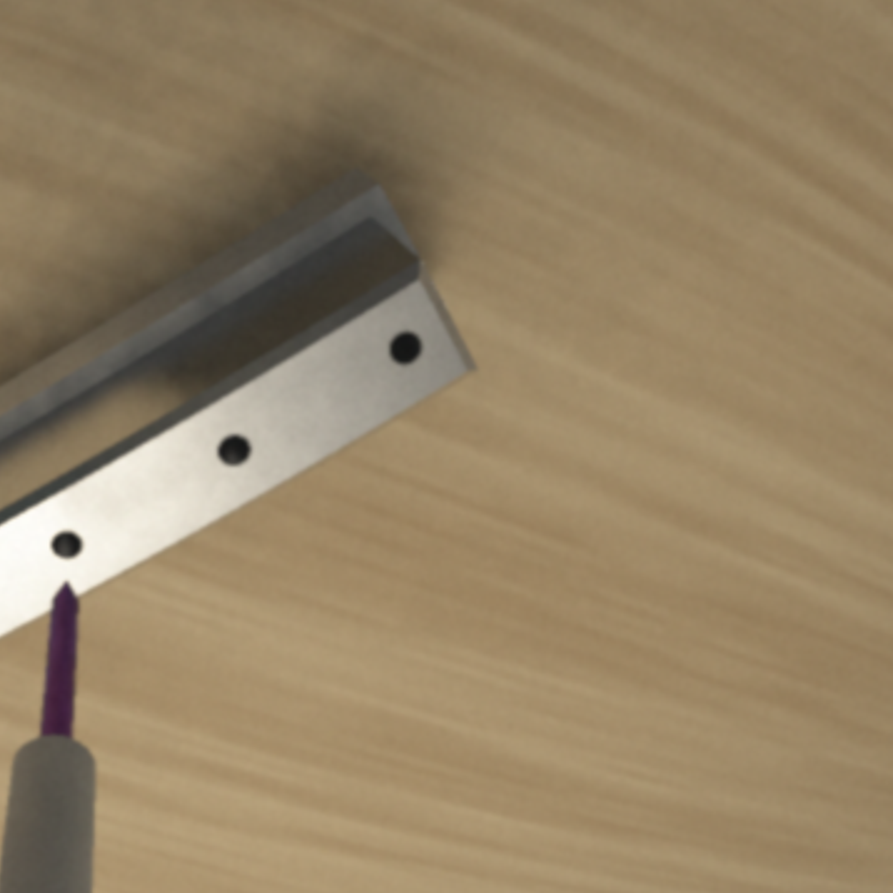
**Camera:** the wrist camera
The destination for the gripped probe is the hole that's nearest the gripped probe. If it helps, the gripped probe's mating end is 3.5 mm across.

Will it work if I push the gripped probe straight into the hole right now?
Yes. It's lined up and straight, so push it straight in.
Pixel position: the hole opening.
(66, 544)
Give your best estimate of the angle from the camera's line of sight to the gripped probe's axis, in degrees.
30
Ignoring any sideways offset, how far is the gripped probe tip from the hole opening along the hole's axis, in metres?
0.009 m
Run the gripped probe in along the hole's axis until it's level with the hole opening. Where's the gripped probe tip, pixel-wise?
(68, 547)
